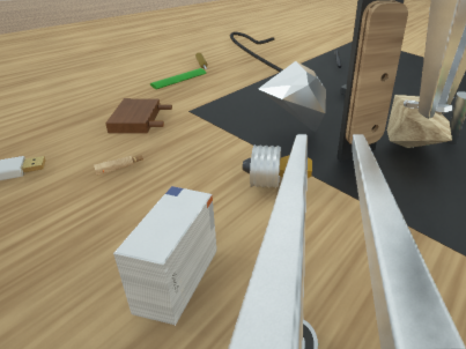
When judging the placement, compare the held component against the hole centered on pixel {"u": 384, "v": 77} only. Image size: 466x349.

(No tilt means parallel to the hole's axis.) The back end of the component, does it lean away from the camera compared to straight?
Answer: No

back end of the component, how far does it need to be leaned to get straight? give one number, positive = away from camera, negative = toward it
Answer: +13°

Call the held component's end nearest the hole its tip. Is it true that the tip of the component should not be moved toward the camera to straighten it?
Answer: No

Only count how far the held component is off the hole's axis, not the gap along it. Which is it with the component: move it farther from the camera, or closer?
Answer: Move it closer to the camera, 41 mm.

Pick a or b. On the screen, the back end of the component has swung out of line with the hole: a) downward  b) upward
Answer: b

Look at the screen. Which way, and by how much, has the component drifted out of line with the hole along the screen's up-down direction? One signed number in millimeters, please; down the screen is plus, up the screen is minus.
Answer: +9 mm

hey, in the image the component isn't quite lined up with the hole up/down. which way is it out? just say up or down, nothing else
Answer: down
